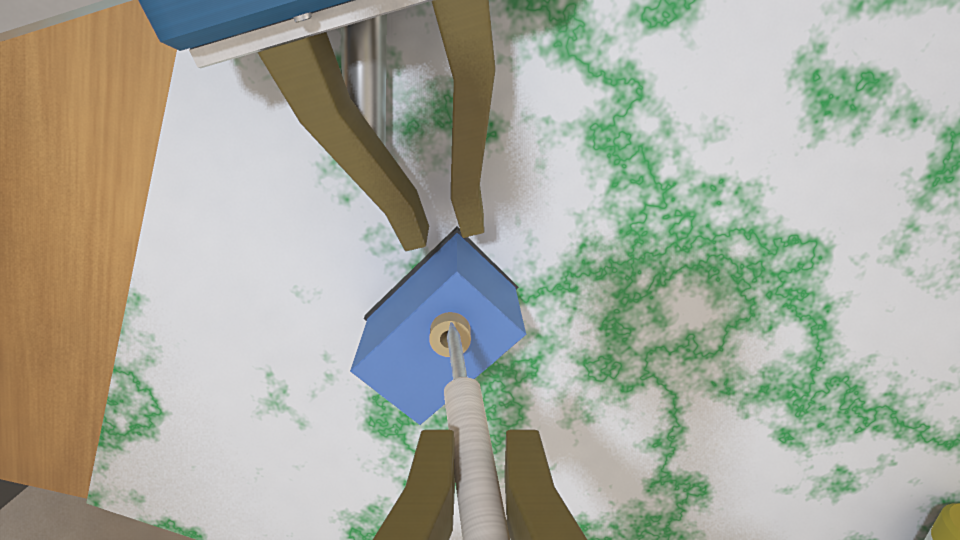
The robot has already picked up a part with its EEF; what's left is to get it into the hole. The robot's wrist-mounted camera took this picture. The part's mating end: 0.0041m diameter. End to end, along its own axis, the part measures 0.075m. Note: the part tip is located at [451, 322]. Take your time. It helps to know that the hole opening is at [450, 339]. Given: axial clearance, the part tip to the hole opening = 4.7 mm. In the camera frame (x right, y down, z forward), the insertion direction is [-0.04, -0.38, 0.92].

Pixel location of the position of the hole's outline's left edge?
[439, 339]
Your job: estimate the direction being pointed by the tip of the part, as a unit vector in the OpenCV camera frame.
[-0.15, -0.63, 0.76]
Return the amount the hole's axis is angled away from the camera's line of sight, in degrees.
30
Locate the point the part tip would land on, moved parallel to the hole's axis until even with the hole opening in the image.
[451, 315]
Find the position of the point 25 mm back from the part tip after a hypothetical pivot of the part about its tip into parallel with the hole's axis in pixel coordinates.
[450, 365]
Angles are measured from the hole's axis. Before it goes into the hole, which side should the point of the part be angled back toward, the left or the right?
It should be angled back toward the right.
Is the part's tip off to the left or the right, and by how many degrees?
The left, 8°
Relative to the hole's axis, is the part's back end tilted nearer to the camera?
no
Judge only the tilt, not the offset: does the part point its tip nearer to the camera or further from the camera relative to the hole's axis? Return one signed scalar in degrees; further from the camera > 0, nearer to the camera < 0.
-16
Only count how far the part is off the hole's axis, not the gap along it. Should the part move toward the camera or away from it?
away
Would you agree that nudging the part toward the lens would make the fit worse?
Yes
